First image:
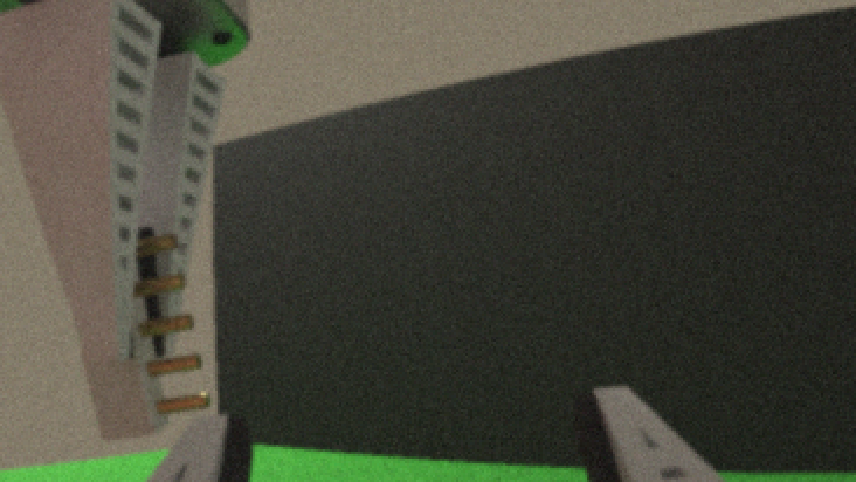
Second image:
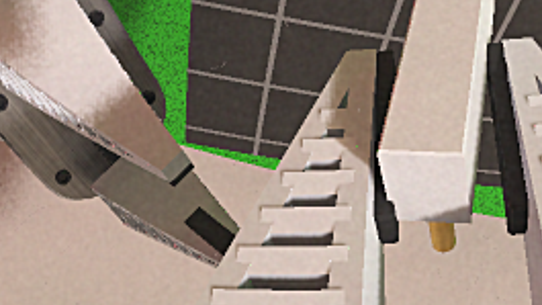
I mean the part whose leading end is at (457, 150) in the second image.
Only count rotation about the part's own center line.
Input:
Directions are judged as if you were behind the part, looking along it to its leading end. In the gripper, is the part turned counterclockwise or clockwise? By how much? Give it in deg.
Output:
10 deg clockwise
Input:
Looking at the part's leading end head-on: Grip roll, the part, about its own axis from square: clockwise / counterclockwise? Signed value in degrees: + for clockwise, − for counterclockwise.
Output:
-10
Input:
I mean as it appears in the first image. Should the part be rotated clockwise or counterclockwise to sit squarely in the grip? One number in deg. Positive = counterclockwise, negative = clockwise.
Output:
-10
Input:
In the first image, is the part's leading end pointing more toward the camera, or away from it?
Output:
toward
